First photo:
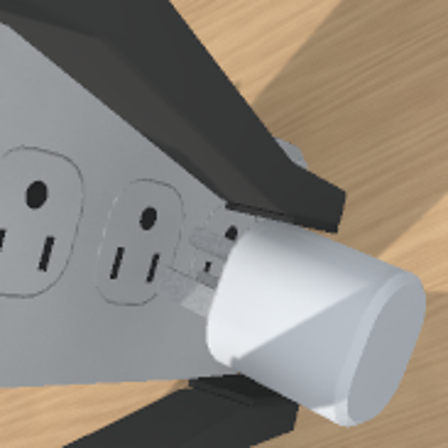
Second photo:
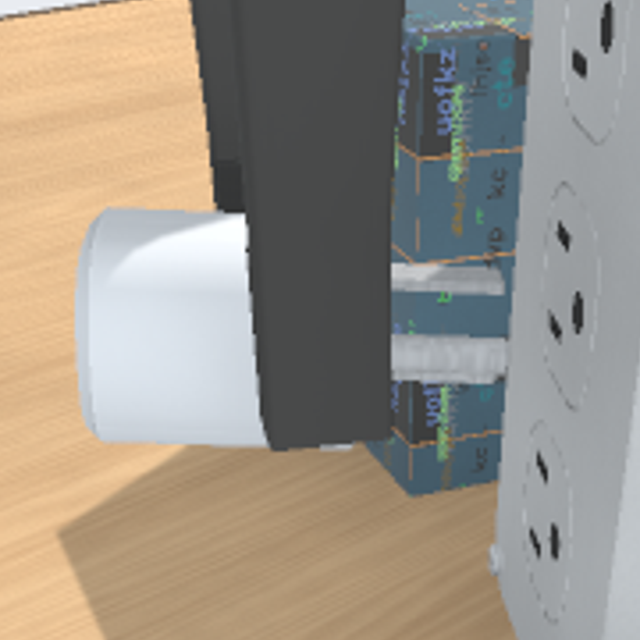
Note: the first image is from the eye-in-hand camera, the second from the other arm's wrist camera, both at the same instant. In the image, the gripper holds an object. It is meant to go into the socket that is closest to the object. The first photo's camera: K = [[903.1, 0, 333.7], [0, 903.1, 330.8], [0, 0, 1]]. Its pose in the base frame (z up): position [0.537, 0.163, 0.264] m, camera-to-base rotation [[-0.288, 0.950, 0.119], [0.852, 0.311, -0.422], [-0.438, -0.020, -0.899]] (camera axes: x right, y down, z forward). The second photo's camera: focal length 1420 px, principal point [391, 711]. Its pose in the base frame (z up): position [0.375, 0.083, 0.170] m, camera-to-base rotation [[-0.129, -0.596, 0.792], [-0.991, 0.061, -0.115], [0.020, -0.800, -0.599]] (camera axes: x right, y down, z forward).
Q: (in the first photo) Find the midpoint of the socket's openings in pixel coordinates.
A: [141, 243]
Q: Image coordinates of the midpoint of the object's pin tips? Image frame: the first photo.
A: [185, 259]
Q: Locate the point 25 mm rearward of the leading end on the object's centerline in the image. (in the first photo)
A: [271, 299]
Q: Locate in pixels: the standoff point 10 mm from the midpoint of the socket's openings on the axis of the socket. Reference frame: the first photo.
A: [176, 256]
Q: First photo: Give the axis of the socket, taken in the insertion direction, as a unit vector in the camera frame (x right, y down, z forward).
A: [-0.85, -0.31, 0.42]
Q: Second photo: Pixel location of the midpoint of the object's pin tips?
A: [502, 340]
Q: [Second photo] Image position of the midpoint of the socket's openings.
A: [567, 296]
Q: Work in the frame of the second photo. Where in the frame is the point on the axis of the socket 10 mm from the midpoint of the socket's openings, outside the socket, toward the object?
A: [493, 298]
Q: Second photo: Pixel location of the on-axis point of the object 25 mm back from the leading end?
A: [317, 333]
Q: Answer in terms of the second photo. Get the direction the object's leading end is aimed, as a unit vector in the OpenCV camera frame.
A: [1.00, 0.02, 0.08]
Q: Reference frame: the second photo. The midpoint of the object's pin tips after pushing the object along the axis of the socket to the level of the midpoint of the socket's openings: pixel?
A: [562, 338]
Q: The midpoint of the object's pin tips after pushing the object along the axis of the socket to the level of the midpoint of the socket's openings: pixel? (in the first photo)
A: [157, 249]
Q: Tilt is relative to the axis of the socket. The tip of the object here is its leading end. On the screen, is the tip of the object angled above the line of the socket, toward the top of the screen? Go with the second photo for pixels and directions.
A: No
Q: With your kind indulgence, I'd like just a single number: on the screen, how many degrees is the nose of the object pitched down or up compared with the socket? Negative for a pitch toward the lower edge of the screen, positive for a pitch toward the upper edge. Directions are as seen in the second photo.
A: -4°
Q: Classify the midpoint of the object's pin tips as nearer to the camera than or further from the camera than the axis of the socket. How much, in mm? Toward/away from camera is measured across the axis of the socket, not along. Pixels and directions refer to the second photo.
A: 3 mm further
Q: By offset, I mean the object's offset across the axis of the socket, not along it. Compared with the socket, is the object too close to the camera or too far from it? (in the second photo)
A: Too far
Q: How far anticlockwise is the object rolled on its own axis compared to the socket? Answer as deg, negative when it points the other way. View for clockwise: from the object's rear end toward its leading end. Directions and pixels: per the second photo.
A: 1
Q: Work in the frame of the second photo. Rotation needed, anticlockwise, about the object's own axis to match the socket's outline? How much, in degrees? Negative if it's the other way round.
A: -1
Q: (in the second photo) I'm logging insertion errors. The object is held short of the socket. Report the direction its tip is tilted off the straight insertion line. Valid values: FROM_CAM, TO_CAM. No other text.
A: TO_CAM
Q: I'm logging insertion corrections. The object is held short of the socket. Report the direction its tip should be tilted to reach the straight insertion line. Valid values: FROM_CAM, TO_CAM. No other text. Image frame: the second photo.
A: FROM_CAM
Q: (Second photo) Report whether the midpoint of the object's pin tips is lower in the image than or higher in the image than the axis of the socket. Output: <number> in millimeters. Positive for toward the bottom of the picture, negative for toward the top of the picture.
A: 5
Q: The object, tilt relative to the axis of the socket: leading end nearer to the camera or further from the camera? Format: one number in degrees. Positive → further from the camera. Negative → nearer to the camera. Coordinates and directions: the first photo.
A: 2
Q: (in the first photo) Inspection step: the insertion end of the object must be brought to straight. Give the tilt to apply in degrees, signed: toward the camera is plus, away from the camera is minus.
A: 2°
